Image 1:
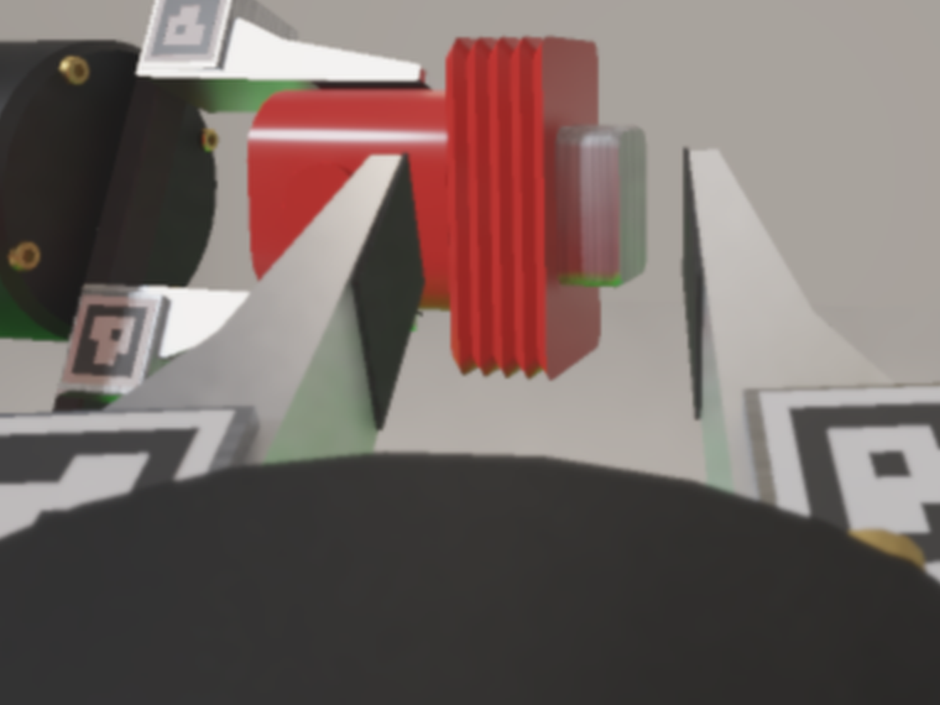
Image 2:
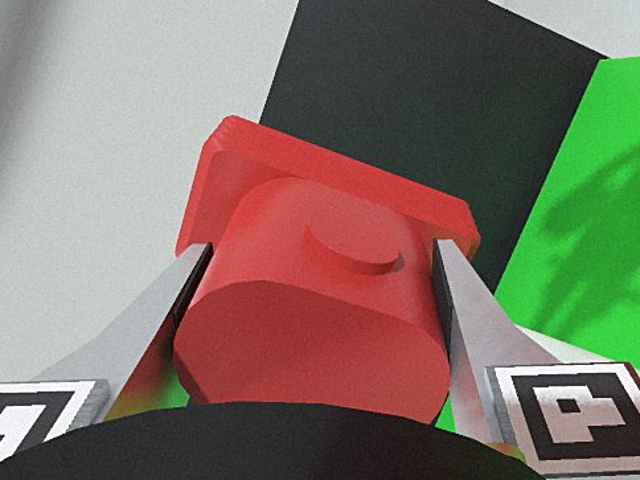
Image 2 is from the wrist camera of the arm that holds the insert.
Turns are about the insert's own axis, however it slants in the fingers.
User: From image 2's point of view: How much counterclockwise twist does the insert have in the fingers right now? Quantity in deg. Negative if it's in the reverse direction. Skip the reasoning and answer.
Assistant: -22
